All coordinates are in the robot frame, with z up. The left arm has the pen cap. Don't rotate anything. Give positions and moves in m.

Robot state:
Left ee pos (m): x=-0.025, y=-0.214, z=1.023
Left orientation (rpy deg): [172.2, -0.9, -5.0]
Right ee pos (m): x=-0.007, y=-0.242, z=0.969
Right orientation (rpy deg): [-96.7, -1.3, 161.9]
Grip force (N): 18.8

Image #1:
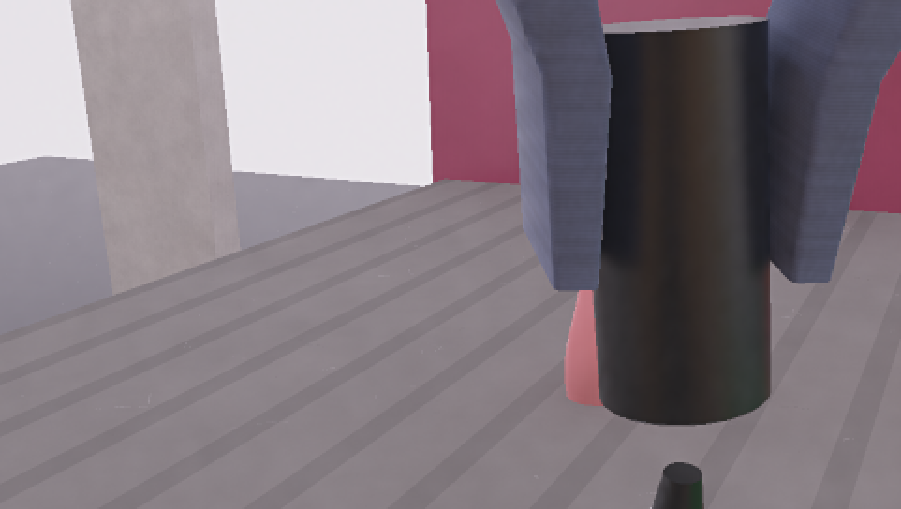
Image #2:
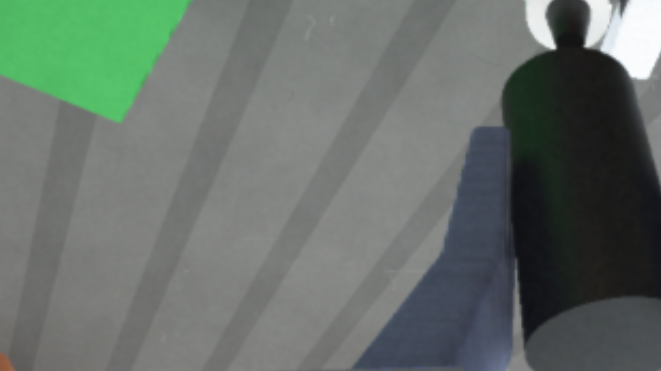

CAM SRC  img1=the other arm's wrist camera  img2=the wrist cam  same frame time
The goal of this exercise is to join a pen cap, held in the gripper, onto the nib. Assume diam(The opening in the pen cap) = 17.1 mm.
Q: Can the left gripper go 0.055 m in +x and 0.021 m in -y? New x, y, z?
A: x=0.030, y=-0.235, z=1.023
